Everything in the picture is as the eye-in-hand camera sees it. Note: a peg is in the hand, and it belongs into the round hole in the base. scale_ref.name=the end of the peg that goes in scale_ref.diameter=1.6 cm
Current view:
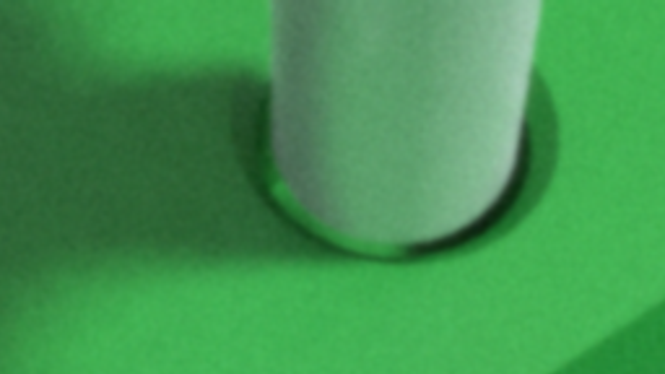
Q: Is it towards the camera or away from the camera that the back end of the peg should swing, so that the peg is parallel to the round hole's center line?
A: Away

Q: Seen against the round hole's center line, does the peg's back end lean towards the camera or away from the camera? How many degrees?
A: Towards, 5 deg

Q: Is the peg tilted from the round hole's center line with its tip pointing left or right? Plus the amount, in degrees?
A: Right, 3 deg

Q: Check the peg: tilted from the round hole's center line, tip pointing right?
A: Yes

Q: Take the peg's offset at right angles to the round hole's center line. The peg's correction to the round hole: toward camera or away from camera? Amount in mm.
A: Away from camera, 3 mm.

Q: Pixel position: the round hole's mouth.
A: (395, 124)

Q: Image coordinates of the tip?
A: (393, 153)

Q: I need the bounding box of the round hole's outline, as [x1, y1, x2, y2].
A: [255, 12, 535, 243]

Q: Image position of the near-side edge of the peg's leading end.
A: (380, 231)

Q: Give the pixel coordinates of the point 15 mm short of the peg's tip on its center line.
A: (403, 15)

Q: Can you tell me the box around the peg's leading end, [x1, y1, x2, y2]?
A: [303, 76, 483, 232]

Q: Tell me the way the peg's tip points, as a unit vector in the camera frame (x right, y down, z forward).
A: [0.00, 0.32, 0.95]

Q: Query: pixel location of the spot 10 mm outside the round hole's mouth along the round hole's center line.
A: (413, 25)

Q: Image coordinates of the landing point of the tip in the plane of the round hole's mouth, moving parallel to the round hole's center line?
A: (392, 160)
